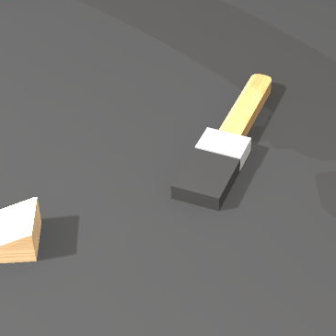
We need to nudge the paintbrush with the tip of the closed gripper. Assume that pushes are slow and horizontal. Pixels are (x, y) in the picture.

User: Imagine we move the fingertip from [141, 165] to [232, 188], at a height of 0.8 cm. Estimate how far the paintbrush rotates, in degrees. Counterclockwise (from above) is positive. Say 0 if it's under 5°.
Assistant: 31
